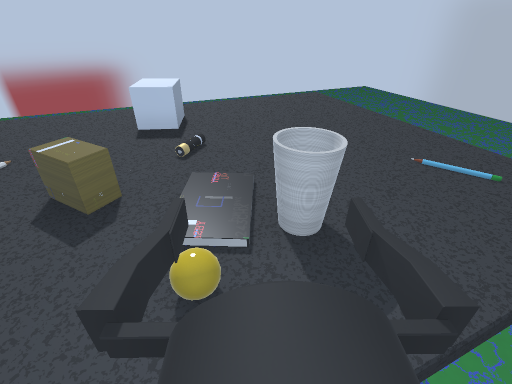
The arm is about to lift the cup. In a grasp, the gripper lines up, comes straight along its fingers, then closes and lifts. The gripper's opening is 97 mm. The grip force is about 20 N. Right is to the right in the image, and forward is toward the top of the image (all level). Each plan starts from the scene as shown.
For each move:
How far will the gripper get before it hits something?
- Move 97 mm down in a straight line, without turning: About 43 mm
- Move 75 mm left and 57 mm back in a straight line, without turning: All the way
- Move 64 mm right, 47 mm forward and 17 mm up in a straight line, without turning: All the way
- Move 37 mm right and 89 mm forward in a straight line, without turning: All the way
